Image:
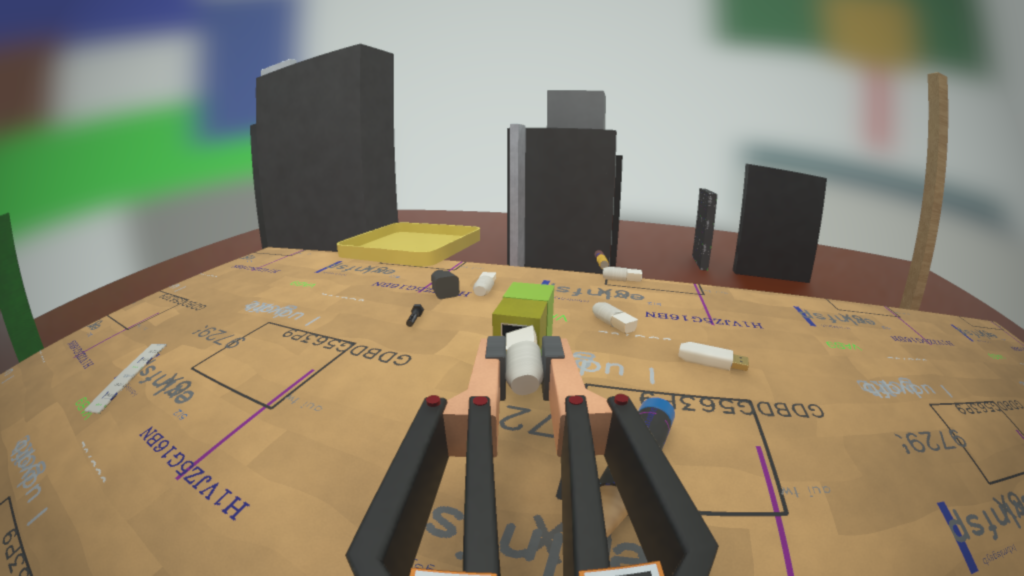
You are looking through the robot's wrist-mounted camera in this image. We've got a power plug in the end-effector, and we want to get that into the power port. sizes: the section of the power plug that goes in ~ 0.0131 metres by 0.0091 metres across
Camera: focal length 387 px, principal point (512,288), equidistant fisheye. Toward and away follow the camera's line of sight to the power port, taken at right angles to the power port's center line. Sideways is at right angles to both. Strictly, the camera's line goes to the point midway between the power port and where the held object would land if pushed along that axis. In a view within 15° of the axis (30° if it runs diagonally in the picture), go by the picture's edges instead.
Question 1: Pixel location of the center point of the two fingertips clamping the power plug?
(523,358)

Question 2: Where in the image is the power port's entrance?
(515,334)

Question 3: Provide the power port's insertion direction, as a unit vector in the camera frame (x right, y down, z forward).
[0.24, -0.34, 0.91]

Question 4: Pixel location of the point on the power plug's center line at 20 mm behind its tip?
(523,358)

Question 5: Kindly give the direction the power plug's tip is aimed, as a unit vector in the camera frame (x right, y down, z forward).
[0.00, -0.35, 0.94]

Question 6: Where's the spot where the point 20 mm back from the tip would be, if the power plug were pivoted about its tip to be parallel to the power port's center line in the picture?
(512,357)

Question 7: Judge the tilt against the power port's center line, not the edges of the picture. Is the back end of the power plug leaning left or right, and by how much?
Right, 12.6°

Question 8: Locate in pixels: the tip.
(522,337)

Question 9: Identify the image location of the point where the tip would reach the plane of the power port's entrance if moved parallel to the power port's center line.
(523,335)

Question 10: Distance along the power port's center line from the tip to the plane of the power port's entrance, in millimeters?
1.6 mm

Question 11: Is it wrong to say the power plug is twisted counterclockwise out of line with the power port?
No

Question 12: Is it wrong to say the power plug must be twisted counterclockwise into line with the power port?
Yes
